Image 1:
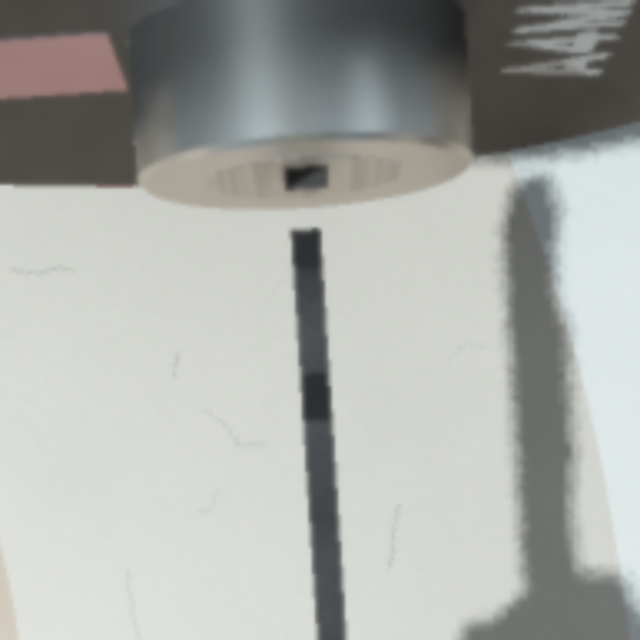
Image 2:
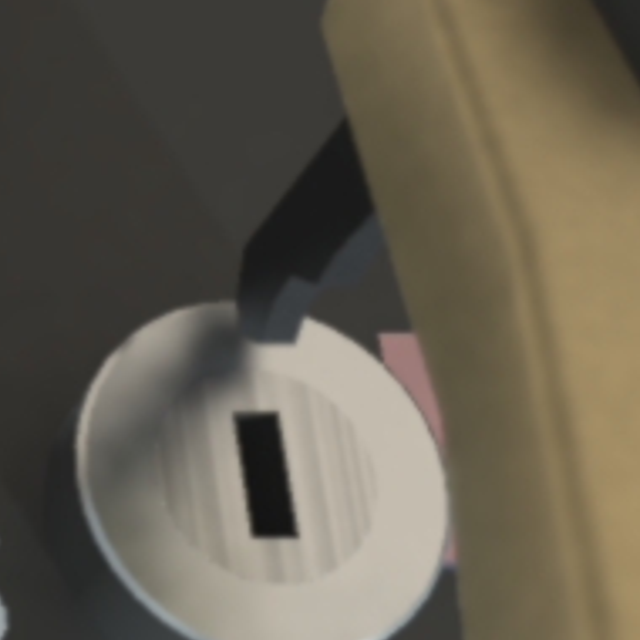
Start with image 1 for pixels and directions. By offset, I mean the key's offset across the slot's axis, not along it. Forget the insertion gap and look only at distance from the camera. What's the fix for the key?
Move it toward the camera.
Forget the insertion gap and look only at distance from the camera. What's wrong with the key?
Too far from the camera.
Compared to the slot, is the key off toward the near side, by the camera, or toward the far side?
Toward the far side, 8.9 mm.
